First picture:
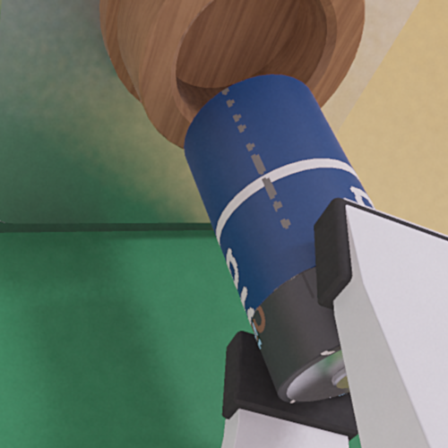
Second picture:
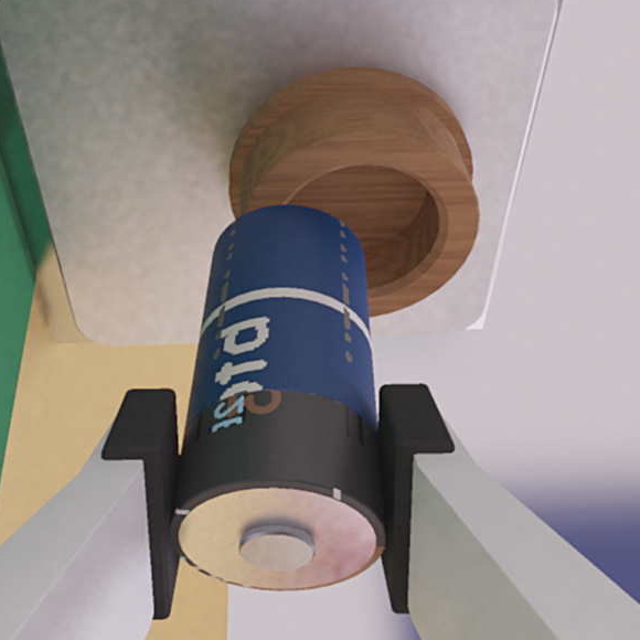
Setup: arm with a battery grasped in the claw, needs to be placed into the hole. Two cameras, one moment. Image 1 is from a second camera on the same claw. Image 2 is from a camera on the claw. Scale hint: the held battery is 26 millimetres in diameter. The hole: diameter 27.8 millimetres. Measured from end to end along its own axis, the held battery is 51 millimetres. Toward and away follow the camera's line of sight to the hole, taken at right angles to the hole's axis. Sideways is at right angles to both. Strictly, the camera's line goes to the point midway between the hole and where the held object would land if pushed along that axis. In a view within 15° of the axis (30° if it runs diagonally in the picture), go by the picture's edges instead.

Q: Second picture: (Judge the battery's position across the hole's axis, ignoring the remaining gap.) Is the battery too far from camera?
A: Yes

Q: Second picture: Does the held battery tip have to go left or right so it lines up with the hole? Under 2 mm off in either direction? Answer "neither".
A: Right

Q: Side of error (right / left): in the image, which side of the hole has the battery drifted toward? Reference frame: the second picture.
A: Left

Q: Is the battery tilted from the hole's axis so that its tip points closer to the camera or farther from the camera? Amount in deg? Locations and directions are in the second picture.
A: Farther, 1 deg

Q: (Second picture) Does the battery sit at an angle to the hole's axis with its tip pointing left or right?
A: Right

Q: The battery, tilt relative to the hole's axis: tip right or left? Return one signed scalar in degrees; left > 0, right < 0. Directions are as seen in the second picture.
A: -4
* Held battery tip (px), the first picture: (249,131)
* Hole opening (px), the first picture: (255,63)
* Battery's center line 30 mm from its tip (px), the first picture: (309,261)
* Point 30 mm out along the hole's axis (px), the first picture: (331,187)
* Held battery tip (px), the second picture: (288,263)
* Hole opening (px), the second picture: (359,236)
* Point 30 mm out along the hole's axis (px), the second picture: (385,374)
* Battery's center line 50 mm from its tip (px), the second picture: (277,542)
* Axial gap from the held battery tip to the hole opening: 2 mm
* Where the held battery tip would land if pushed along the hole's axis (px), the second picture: (287,255)
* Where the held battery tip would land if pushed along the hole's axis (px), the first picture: (245,124)

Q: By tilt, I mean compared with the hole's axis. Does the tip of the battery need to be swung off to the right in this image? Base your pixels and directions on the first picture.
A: No.
